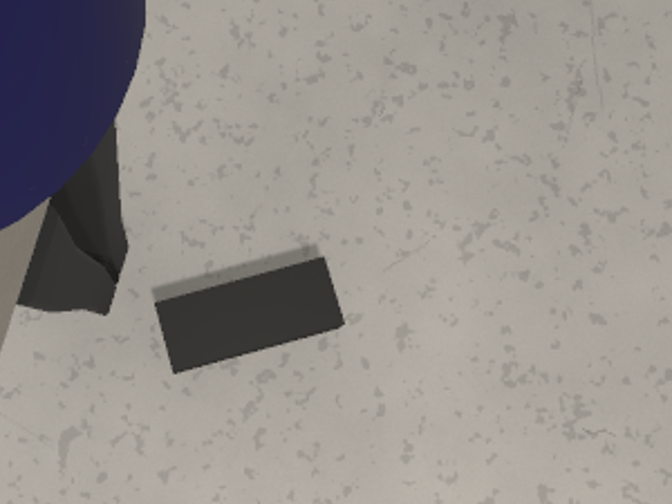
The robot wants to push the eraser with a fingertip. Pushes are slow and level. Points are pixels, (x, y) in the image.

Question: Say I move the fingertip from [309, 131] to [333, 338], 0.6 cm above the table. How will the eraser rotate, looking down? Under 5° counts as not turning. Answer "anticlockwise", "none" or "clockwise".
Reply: clockwise

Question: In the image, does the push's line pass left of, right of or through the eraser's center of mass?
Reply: Right of it
